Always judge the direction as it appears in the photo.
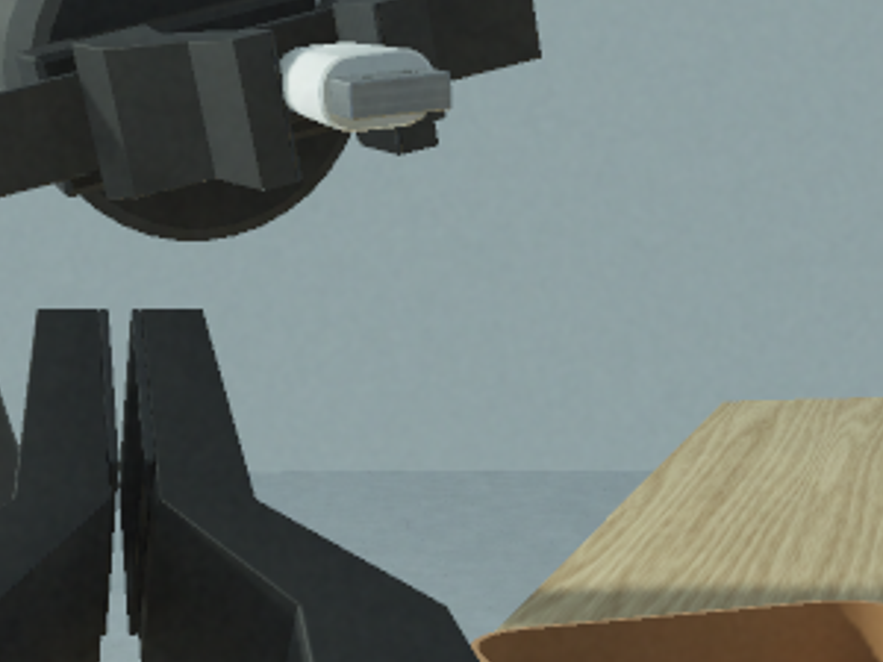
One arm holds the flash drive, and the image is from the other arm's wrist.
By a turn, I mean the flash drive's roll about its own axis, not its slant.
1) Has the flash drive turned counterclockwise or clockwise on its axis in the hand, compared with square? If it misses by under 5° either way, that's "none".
Clockwise
